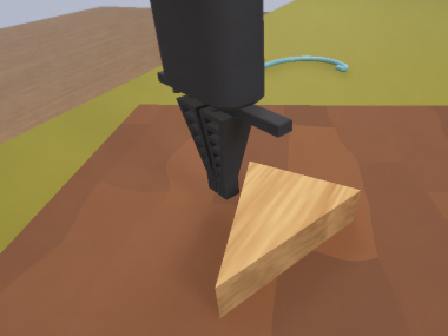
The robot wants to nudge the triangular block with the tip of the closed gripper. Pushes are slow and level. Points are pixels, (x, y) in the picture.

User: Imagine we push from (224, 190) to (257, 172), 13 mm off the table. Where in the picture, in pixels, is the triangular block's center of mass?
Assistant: (279, 218)

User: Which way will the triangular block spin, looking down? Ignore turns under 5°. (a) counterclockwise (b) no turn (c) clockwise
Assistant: c
